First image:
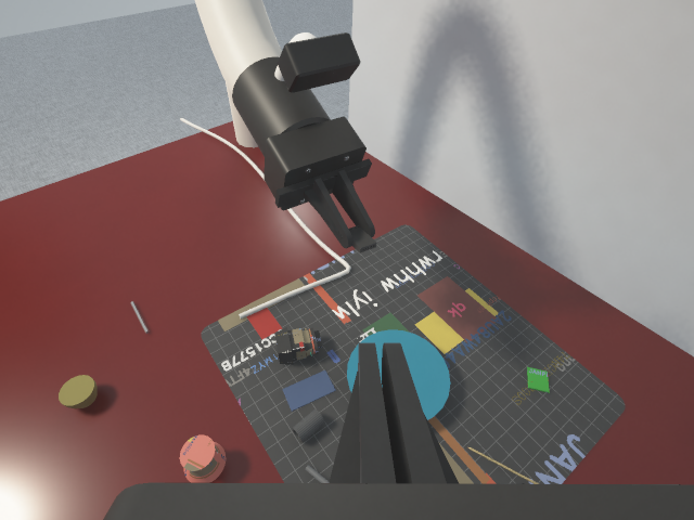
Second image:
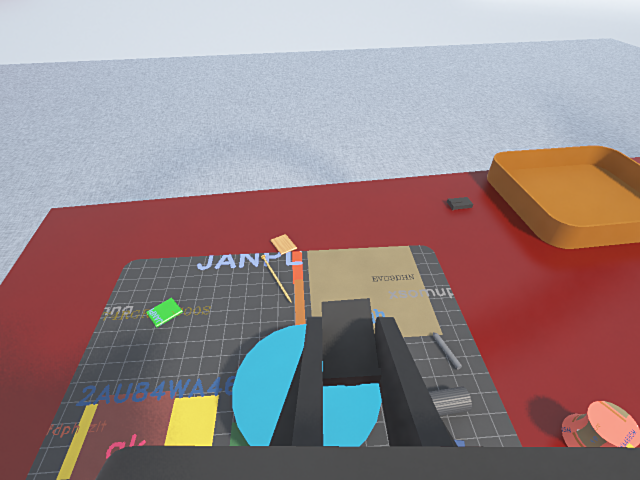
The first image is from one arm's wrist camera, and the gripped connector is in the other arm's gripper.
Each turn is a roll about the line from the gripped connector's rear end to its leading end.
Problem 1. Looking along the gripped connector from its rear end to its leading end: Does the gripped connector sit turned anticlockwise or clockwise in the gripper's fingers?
Anticlockwise
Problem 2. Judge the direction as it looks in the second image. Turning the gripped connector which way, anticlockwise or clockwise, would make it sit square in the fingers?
Clockwise
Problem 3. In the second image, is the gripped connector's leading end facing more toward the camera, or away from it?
Away
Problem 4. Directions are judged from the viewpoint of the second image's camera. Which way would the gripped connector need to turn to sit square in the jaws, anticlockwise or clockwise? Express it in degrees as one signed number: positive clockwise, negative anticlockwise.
+7
